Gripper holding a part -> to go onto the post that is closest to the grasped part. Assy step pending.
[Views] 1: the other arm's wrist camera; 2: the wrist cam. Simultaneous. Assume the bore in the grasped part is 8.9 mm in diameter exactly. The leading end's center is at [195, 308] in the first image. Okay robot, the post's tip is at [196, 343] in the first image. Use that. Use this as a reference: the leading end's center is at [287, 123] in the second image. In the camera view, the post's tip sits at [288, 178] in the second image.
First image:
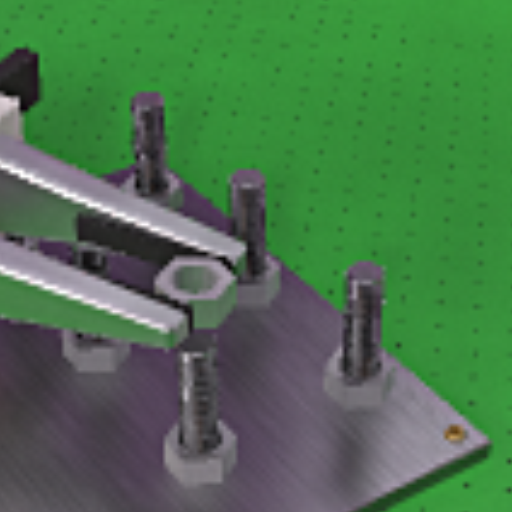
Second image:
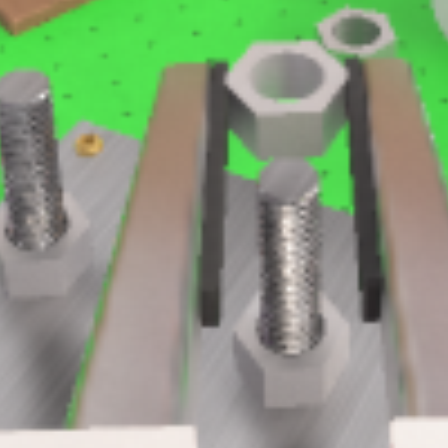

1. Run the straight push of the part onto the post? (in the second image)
Yes. It's lined up and straight, so guide it straight on.
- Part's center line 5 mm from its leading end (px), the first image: [195, 286]
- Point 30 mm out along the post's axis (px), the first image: [192, 211]
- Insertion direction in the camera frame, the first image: [0.01, 0.71, 0.71]
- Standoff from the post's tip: 8.3 mm
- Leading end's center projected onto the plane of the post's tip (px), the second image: [288, 178]
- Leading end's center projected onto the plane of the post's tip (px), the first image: [196, 343]
